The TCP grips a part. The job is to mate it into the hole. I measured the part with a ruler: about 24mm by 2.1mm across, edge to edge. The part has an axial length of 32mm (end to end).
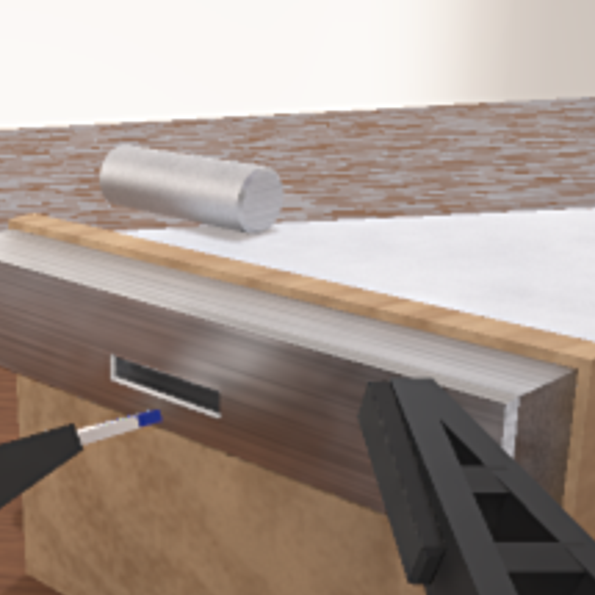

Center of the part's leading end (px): (123, 424)
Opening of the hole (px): (162, 385)
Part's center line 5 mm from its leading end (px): (99, 431)
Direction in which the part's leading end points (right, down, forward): [0.86, -0.23, 0.46]
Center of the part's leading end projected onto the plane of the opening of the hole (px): (153, 413)
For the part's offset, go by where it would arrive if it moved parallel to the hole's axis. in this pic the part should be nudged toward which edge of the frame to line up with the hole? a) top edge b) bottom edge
a
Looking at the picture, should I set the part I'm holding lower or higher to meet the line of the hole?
higher
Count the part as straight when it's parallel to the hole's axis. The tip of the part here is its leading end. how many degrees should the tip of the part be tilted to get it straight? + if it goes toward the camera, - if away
-5°
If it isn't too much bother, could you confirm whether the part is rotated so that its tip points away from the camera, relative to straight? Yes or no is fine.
No
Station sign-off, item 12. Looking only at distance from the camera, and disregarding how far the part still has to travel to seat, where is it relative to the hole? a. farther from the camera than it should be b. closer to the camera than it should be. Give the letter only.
a
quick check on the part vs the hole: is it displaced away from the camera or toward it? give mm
away from the camera, 5.1 mm
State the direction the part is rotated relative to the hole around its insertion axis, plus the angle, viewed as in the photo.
counterclockwise, 26°
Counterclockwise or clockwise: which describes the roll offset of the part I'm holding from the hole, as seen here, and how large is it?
Counterclockwise, 26°.
